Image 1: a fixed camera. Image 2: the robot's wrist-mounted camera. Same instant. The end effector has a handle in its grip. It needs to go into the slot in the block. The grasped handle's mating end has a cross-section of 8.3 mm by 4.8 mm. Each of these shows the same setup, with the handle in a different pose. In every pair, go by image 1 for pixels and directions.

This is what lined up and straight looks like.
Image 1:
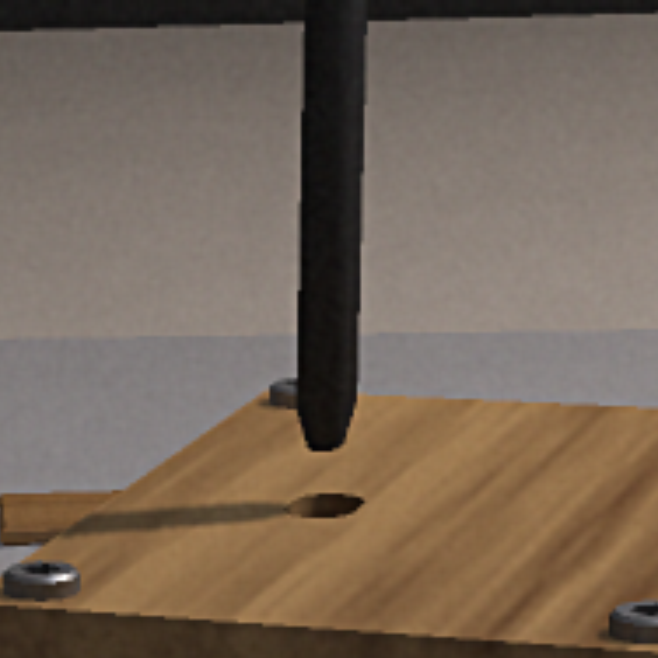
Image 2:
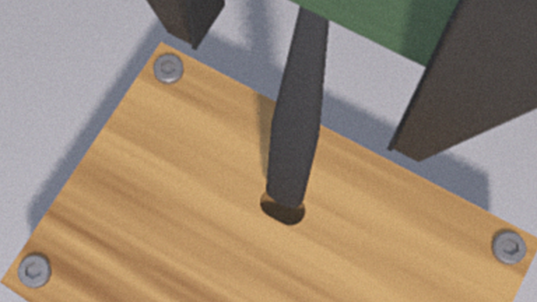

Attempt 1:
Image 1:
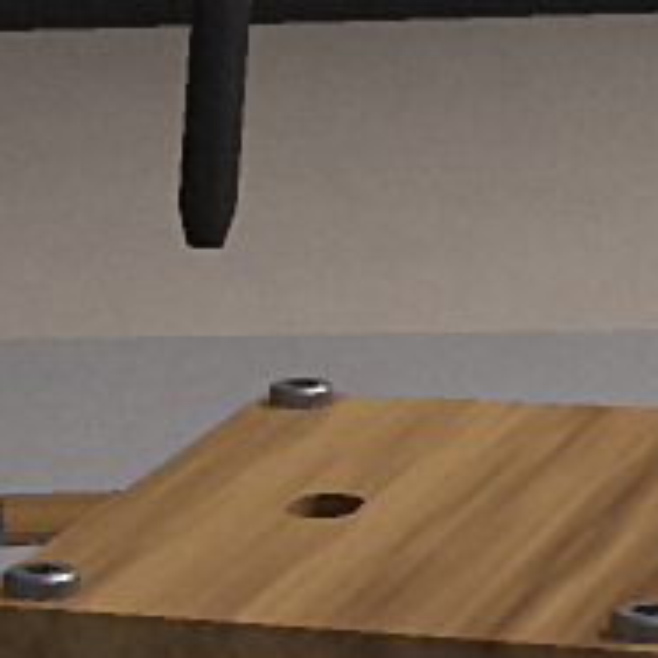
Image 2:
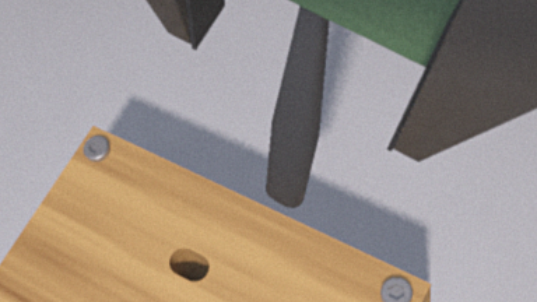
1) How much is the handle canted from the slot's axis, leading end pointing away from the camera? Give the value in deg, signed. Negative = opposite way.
-12
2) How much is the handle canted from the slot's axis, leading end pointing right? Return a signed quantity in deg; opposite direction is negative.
-3
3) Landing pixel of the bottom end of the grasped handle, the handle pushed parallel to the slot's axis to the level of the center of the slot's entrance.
[202, 453]

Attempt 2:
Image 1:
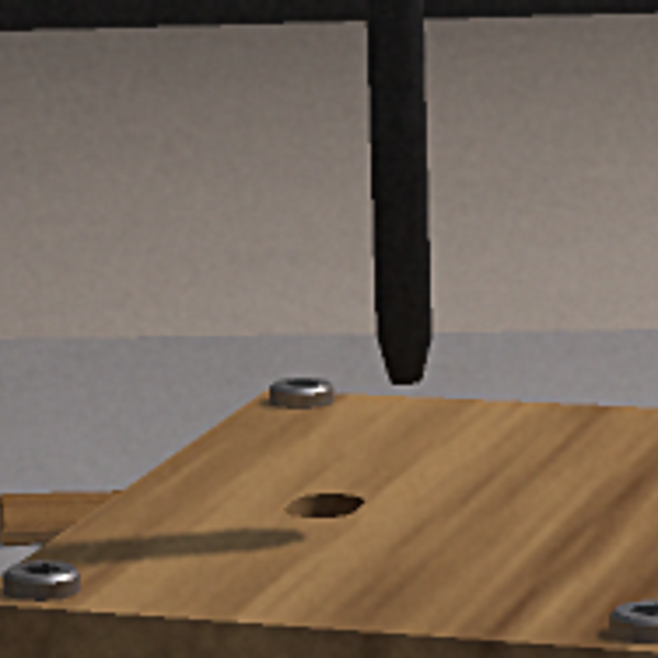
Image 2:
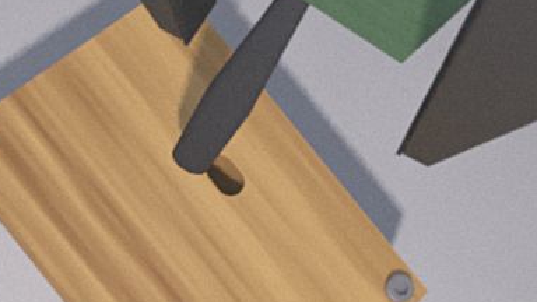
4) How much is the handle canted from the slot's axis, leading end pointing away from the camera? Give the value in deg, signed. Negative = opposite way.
1
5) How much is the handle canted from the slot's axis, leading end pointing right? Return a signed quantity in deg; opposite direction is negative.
3
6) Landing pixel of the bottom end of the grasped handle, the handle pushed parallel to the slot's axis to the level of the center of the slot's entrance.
[400, 526]

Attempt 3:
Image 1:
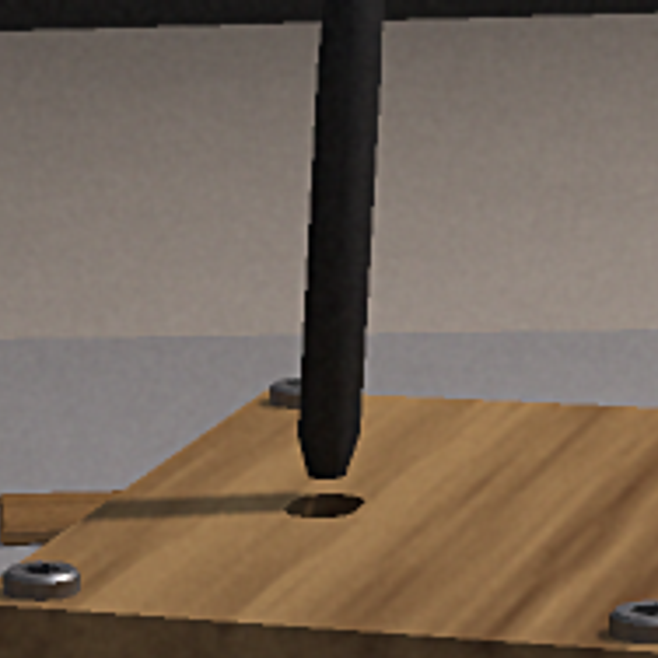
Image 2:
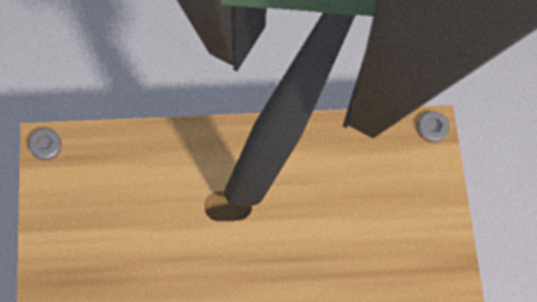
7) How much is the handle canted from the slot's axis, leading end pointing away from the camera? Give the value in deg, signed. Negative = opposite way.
-6
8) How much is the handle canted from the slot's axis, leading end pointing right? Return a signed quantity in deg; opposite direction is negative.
-2
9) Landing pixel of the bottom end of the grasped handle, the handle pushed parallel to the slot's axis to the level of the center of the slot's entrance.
[326, 499]

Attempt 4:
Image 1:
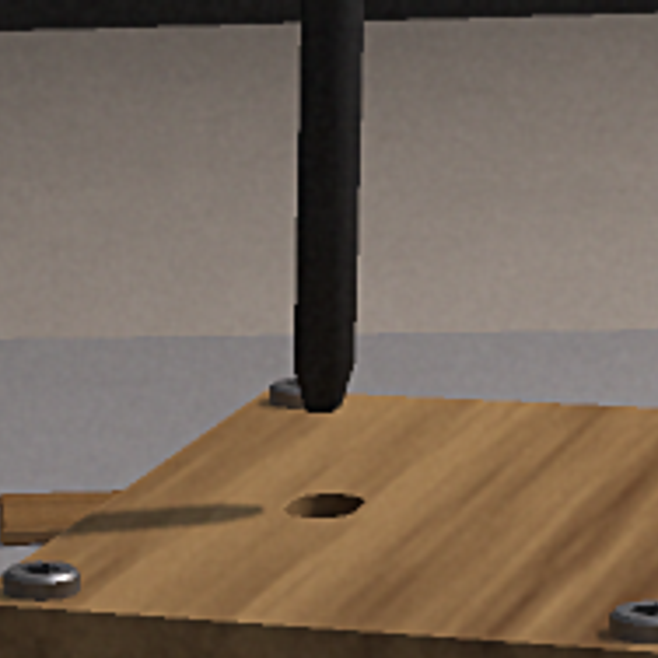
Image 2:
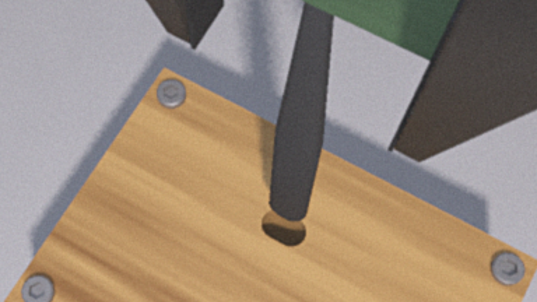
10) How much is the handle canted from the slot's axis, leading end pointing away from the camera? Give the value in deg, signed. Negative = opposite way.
0
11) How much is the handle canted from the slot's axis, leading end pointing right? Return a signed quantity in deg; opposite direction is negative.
0
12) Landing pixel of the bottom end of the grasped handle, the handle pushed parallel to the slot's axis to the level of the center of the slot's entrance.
[321, 505]
